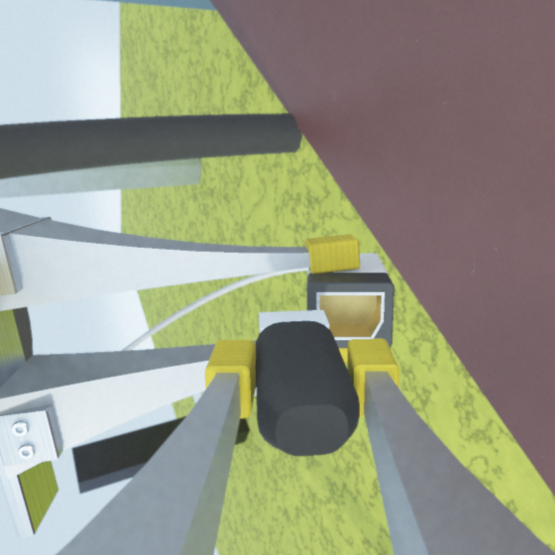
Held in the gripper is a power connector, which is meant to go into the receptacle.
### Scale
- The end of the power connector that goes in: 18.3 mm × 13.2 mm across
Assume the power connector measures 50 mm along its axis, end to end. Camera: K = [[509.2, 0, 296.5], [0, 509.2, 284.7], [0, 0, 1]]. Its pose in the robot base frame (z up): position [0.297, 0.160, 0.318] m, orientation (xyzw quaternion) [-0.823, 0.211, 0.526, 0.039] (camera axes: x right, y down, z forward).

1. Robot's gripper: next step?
Swing the power connector's tail end 7 degrees to the left, pivoting on its leading end. Move the power connector 17 mm to the right and 1 mm toward the viewer. Then push it straight in.
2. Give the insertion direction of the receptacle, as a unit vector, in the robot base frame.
[-0.70, 0.51, -0.50]
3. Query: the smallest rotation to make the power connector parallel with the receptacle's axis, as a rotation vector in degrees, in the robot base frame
[-5, -5, 2]
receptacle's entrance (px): (350, 316)
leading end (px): (291, 332)
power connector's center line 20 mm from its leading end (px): (298, 363)
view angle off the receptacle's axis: 20 degrees
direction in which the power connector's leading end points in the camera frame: [-0.09, -0.29, 0.95]
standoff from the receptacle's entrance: 10 mm
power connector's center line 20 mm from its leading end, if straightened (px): (287, 361)
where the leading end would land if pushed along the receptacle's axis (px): (293, 320)
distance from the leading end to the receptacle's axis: 17 mm
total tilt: 8 degrees
